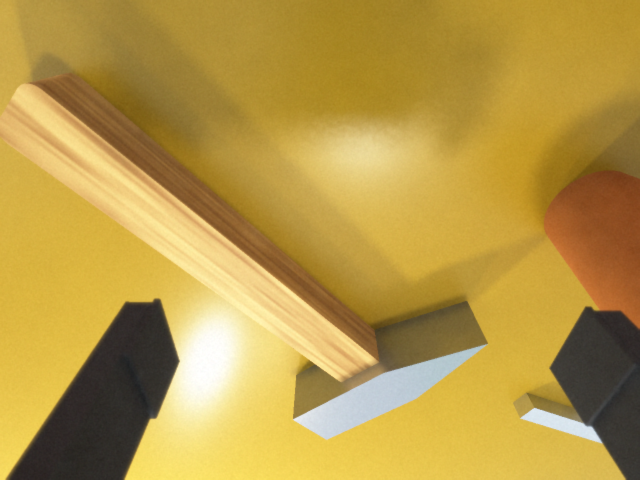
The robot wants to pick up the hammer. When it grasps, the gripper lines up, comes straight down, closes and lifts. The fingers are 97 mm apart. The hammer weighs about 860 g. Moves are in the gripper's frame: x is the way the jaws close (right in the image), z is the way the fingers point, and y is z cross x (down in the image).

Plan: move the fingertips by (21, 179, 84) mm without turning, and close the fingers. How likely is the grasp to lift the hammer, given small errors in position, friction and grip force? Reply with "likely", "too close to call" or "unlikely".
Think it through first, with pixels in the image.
Open fingertips: (295, 414) and (429, 416)
Their height above the table: 11 mm
Way in: clear.
The fingers overlap it by 21 mm from their tips.
They meet a corner or a slope.
That's too steep for friction to hold.
Answer: unlikely
